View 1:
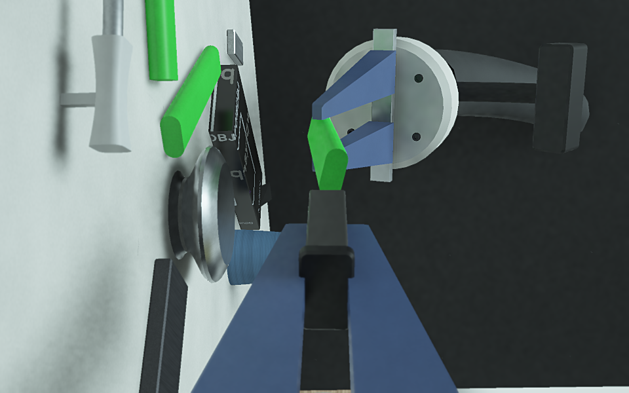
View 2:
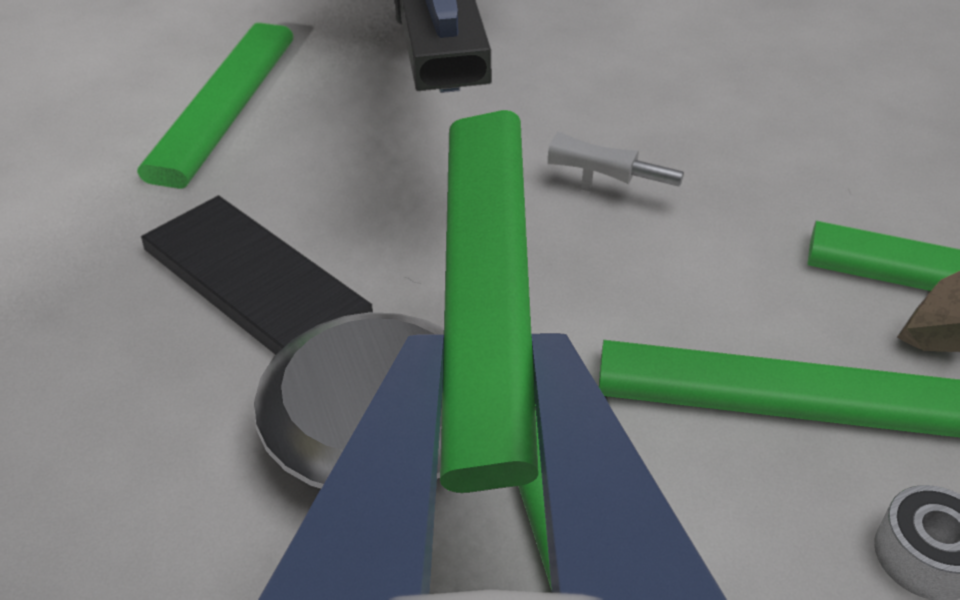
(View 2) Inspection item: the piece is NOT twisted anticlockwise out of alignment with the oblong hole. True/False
False
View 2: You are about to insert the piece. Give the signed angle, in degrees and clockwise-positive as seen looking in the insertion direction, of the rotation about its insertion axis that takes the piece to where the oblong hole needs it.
+14°
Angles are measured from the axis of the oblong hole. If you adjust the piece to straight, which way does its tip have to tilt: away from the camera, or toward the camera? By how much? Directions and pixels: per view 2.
Away from the camera, 2 degrees
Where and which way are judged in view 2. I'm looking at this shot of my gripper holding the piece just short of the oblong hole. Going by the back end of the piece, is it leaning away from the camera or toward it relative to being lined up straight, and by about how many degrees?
Away from the camera, 2°
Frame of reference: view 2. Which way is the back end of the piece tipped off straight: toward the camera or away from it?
The back end is tipped away from the camera.
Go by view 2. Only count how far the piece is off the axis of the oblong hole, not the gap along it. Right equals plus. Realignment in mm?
-4 mm
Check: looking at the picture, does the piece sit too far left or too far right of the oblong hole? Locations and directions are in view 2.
Too far right
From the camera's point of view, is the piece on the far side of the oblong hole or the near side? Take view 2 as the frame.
The near side
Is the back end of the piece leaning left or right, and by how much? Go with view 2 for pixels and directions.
Left, 9°
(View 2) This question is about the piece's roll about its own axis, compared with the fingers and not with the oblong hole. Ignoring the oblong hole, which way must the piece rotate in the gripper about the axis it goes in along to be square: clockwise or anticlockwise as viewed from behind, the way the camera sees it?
clockwise
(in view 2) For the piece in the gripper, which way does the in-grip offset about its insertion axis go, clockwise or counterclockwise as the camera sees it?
counterclockwise
